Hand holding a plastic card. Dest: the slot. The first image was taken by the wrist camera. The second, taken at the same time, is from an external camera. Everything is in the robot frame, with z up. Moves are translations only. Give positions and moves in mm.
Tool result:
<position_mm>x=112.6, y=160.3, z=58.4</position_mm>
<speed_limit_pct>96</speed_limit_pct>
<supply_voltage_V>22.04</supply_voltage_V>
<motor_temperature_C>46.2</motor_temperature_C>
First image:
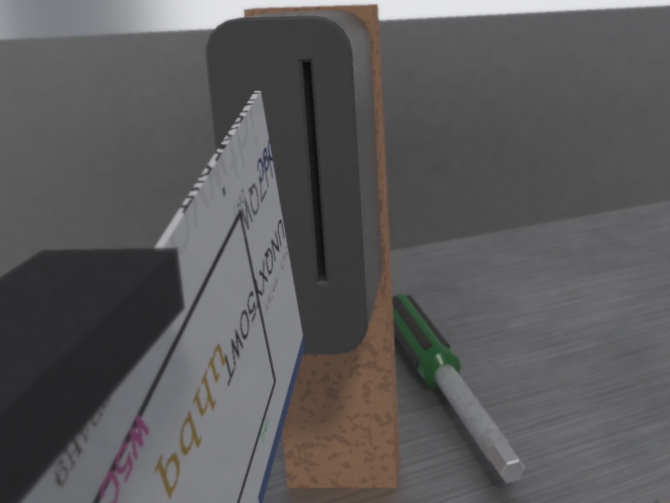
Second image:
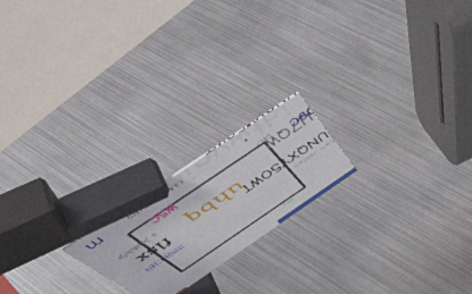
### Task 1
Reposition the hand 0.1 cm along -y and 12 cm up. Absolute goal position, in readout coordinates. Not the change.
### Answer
x=112.6, y=159.3, z=178.4
